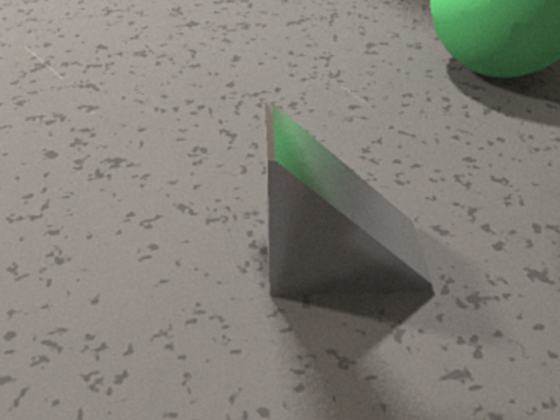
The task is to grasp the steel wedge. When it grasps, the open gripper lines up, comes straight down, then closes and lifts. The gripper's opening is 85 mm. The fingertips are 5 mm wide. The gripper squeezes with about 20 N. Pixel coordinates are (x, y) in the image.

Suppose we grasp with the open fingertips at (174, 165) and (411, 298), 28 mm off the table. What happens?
It slips out as the fingers close.
